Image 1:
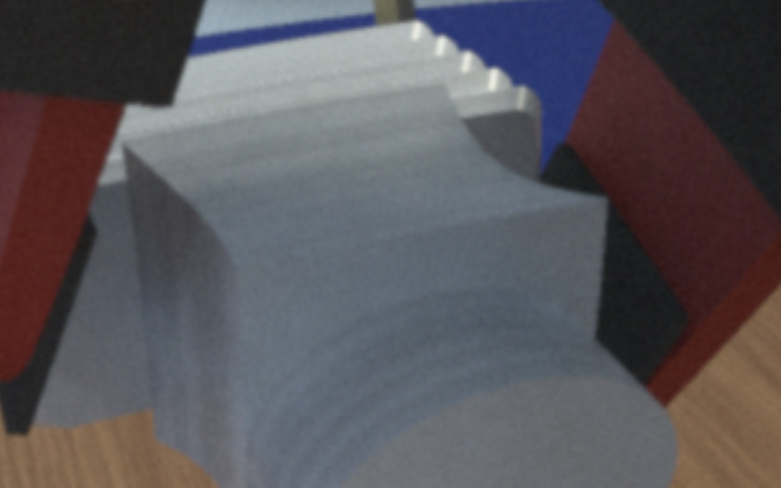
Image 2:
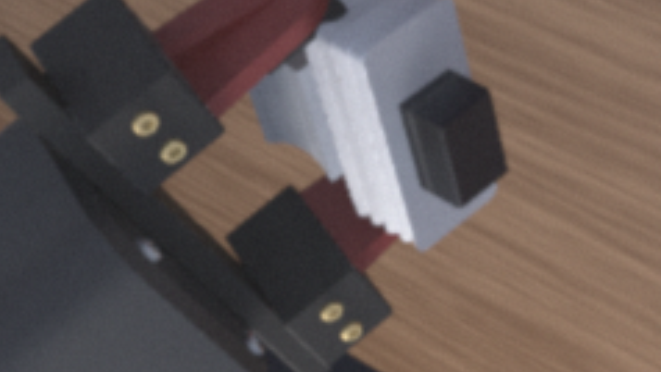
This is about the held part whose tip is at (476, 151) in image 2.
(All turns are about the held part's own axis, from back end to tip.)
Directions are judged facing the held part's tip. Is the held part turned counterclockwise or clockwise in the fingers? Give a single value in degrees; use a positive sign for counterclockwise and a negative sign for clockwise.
-18
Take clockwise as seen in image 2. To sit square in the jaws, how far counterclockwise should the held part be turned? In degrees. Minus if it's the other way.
18
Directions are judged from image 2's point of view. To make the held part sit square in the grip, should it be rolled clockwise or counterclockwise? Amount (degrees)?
18° counterclockwise
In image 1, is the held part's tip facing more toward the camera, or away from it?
Away
